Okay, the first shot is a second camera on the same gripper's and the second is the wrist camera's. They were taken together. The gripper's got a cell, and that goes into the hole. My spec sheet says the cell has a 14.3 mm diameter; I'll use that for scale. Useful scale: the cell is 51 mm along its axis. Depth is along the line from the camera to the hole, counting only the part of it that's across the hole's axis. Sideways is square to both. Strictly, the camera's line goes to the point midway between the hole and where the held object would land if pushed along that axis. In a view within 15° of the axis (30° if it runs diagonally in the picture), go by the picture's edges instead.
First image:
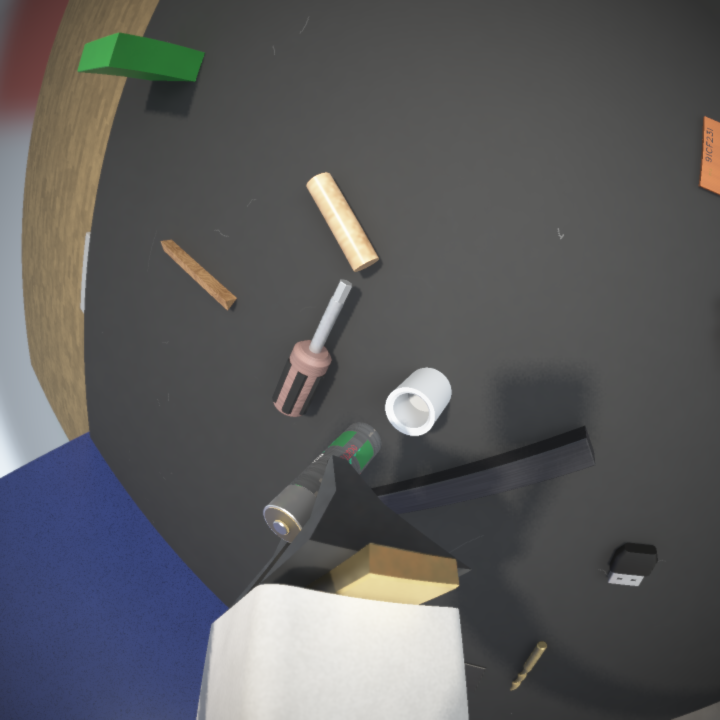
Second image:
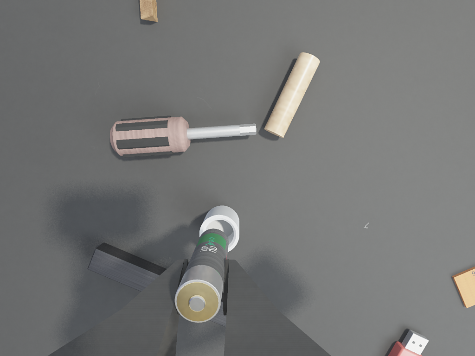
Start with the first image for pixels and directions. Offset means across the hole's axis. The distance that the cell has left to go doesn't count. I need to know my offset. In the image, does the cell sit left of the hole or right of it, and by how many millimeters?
Left of it, 6 mm
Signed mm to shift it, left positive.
-6 mm
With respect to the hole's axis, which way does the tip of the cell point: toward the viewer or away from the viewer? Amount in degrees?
Toward, 1°
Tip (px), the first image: (364, 438)
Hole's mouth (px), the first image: (409, 412)
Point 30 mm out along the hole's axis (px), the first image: (379, 445)
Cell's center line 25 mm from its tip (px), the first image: (329, 476)
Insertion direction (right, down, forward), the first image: [0.48, -0.33, 0.81]
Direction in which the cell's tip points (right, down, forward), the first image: [0.46, -0.36, 0.81]
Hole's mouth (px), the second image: (219, 234)
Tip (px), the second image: (213, 242)
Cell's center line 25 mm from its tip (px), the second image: (207, 266)
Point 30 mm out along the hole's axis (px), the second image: (214, 253)
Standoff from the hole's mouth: 32 mm
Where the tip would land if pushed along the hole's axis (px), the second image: (218, 224)
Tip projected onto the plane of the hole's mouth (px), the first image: (398, 403)
